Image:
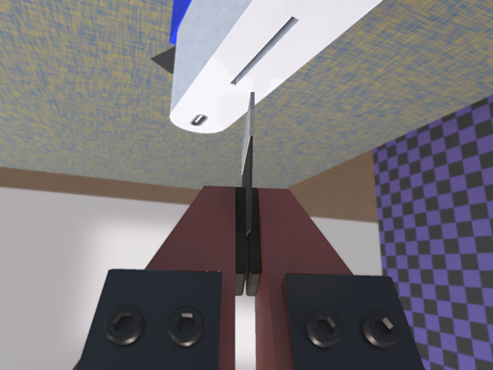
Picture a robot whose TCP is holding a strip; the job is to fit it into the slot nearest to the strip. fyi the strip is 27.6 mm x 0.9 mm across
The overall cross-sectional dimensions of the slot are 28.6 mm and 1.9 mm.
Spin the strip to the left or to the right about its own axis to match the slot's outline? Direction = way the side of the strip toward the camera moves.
Right
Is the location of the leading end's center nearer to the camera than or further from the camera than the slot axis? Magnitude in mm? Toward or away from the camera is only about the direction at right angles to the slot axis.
4.4 mm further
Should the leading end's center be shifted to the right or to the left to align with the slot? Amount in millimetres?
2.7 mm right
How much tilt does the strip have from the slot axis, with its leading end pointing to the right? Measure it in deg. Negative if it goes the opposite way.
0
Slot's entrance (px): x=259, y=57
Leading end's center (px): x=247, y=121
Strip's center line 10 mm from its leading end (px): x=246, y=159
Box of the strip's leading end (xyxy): [242, 92, 254, 142]
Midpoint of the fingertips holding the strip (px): x=245, y=200
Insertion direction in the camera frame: [0.03, -0.97, 0.24]
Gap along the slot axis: 15.6 mm
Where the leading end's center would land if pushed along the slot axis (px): x=249, y=68
